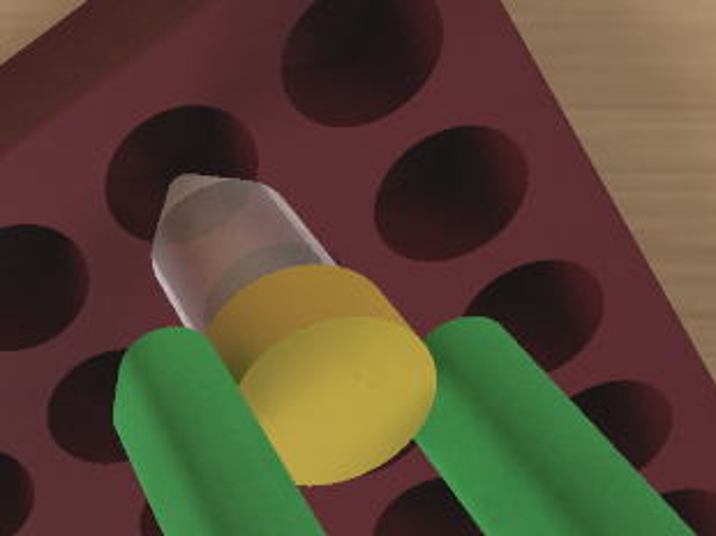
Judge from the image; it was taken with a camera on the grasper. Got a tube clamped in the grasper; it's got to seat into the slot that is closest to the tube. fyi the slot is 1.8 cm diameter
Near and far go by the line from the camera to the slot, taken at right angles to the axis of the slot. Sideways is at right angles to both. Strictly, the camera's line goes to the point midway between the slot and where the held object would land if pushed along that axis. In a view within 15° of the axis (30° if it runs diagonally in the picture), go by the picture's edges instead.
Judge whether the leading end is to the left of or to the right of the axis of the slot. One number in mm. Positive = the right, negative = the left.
-0.4

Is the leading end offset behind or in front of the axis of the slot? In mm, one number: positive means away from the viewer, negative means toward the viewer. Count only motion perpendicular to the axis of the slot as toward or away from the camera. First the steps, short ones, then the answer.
Leading end at (185, 189), slot at (181, 176)
Gap along the axis ≈ 5.3 mm
Pushed straight in, it lands at (171, 169)
Its miss has a component of 11.1 px toward the viewer
Scale that way ≈ 7.31 px/mm
Offset = 11.1 / 7.31 = 1.5 mm
Final answer: -1.5
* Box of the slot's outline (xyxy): [105, 105, 257, 244]
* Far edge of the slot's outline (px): (217, 229)
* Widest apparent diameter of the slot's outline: 161 px
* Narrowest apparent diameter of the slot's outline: 130 px
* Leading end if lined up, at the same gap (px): (194, 196)
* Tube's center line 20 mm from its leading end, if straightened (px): (242, 273)
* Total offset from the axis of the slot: 1.6 mm
